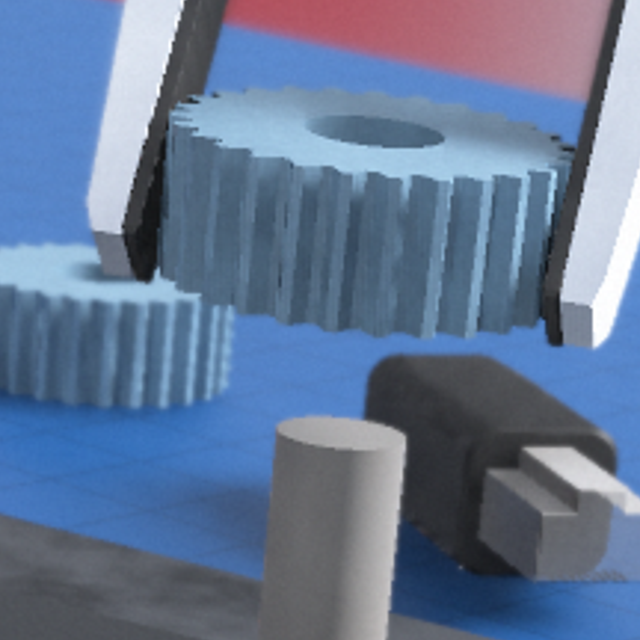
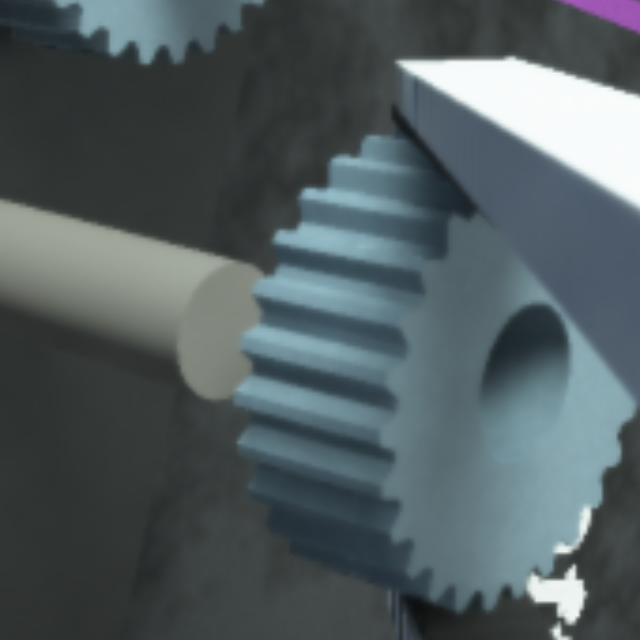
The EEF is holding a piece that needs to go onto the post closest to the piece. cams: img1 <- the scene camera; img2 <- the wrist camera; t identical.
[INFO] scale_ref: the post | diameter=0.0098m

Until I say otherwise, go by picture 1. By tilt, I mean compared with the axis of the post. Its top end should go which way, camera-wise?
Away from the camera.
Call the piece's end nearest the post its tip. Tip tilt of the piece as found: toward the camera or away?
As found, the tip is tilted 2° away from the camera.
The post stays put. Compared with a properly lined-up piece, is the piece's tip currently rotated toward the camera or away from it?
The tip is rotated 2° away from the camera.
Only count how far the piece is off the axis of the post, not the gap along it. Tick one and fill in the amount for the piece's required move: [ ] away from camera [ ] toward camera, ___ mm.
Away from camera, 2.8 mm
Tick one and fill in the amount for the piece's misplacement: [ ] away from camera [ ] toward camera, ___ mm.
Toward camera, 2.8 mm
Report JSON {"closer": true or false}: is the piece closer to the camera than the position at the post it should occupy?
{"closer": true}
